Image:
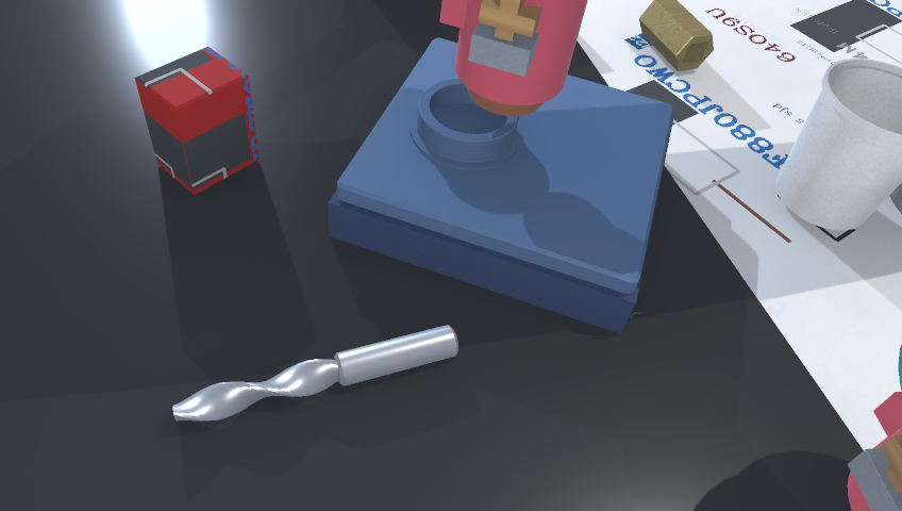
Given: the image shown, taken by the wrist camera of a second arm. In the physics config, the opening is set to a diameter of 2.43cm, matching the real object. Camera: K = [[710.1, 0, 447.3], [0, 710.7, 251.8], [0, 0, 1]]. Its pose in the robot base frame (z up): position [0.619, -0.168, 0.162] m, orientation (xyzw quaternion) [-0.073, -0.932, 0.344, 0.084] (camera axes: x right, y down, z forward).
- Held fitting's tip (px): (505, 91)
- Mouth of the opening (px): (469, 107)
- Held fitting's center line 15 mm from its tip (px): (515, 47)
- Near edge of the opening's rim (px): (463, 133)
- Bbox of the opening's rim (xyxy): [429, 83, 508, 134]
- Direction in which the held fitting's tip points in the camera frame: [-0.11, 0.65, 0.75]
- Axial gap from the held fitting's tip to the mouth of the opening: 7 mm
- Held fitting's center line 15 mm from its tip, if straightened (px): (515, 47)
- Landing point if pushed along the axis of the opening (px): (501, 111)

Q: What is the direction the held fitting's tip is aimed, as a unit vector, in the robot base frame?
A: [0.00, 0.00, -1.00]

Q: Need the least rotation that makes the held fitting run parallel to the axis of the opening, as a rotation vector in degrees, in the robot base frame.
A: [0, 0, 0]

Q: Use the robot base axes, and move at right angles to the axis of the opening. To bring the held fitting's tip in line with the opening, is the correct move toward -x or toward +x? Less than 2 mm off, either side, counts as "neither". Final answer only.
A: +x

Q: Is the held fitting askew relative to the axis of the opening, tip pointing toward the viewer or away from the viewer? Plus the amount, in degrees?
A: 0 deg

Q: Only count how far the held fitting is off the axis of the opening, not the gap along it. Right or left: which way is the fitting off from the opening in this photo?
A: It's off to the right.

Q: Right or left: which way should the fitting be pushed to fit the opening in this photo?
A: It should be pushed to the left.
